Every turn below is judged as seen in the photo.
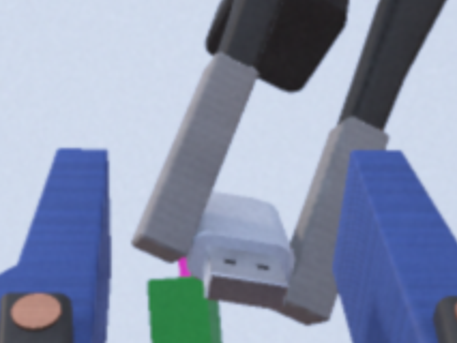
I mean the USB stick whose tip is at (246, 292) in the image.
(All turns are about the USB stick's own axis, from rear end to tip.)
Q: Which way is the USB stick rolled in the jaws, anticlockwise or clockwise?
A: Anticlockwise
